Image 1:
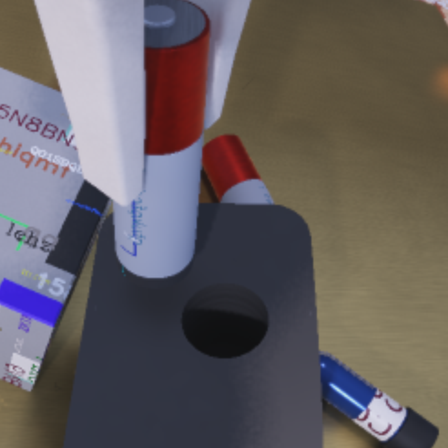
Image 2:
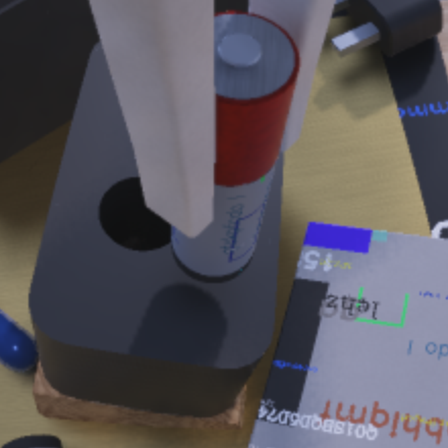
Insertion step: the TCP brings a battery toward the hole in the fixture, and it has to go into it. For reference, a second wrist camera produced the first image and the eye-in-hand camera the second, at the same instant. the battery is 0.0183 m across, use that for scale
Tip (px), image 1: [154, 258]
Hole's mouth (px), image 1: [225, 319]
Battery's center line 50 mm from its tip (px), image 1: [156, 89]
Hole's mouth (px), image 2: [141, 212]
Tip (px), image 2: [212, 246]
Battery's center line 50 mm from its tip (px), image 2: [231, 113]
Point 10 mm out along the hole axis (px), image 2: [144, 190]
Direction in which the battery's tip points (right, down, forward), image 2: [-0.06, 0.54, 0.84]
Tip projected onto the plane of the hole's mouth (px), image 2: [206, 264]
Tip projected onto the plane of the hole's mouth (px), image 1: [157, 279]

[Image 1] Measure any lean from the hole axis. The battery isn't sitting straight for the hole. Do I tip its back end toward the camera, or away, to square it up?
Toward

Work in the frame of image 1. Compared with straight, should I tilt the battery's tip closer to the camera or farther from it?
Farther from the camera.

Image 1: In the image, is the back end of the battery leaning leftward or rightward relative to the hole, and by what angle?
Rightward, 5°

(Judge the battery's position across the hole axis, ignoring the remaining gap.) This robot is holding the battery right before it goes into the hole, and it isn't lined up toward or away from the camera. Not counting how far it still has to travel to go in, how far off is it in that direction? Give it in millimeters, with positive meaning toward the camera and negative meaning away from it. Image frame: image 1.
-12.6 mm

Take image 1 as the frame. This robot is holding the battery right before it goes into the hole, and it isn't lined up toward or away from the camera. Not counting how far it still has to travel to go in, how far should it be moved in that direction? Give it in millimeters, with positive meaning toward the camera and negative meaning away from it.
+12.6 mm

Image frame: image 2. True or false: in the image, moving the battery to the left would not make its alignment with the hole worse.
True

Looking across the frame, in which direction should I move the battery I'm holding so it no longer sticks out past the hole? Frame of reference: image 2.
To the left.
